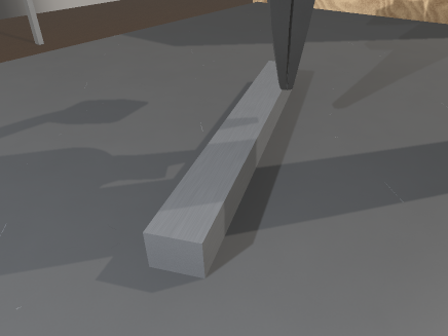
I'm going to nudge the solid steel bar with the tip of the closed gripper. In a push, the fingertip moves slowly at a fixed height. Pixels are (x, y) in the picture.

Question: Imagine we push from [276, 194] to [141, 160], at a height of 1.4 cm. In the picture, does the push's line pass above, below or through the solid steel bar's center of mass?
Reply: Below it

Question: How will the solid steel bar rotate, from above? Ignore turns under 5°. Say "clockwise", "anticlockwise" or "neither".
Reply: clockwise
